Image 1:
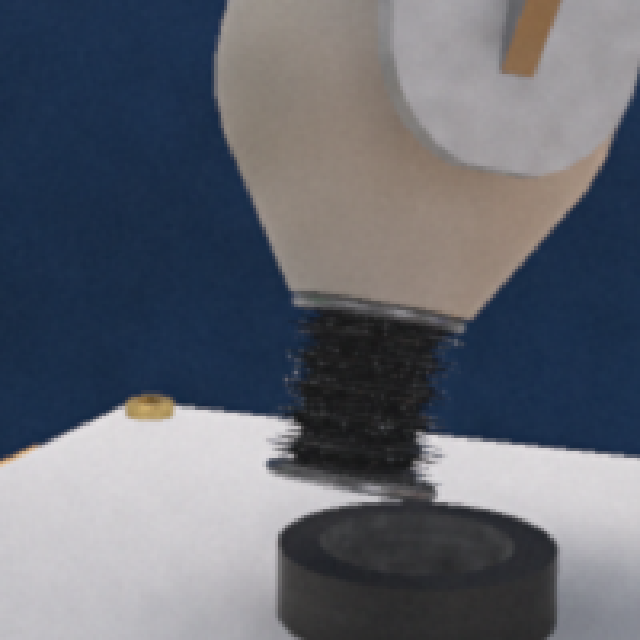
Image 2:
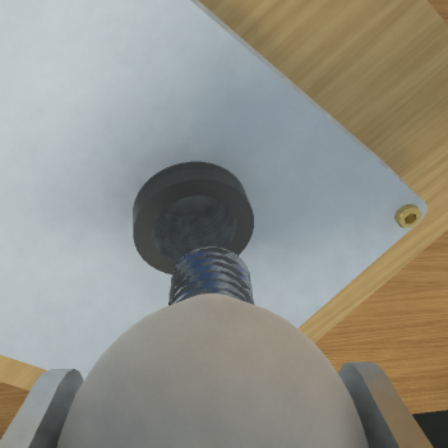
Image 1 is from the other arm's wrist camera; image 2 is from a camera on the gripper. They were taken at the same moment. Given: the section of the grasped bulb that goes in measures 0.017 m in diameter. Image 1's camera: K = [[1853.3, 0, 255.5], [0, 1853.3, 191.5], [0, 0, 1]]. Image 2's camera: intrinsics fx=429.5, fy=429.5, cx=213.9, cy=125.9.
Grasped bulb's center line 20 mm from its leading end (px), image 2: [211, 348]
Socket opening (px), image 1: [417, 542]
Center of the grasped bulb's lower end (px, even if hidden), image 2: [211, 279]
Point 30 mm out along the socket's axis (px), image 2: [220, 356]
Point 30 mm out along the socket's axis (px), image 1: [422, 231]

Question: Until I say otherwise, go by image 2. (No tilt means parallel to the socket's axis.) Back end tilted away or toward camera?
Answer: toward

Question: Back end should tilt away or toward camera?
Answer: away
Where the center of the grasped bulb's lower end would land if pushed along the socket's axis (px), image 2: [206, 256]
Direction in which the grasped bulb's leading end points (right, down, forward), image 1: [-0.17, 0.98, -0.09]
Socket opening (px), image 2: [195, 230]
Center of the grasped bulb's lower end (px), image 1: [349, 486]
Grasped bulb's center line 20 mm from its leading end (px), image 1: [385, 273]

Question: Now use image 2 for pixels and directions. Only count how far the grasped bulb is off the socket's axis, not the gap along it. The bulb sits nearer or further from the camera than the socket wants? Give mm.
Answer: Further, 8.2 mm.

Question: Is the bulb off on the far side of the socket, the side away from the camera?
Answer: Yes
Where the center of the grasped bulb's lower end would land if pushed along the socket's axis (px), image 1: [348, 558]
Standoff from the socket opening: 6.8 mm
